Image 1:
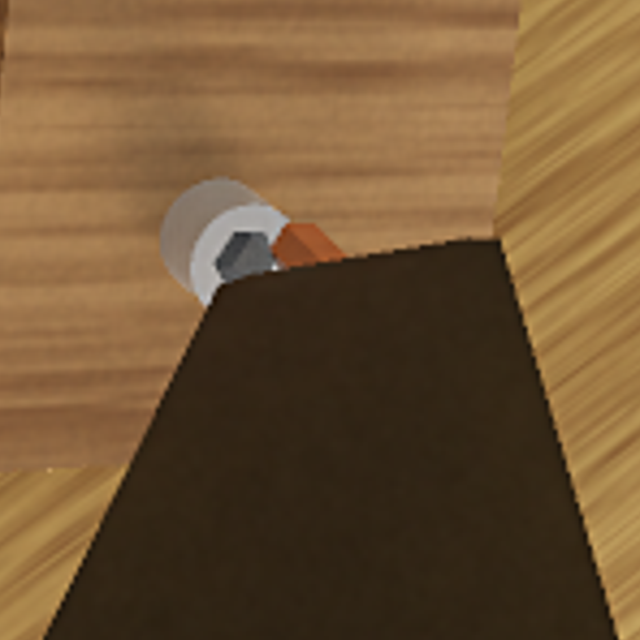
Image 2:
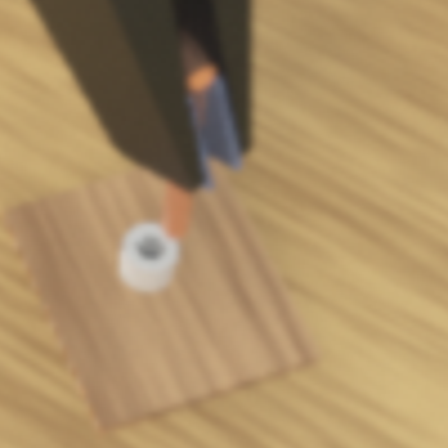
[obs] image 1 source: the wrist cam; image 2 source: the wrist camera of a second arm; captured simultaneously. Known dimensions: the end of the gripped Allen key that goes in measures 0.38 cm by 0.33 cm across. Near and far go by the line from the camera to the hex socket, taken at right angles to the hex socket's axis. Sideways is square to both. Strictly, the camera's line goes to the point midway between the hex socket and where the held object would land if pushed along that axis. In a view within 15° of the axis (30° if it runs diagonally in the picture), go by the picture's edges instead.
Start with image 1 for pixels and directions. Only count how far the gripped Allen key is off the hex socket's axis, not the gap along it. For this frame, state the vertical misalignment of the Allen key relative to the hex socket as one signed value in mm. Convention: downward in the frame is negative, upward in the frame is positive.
+3 mm
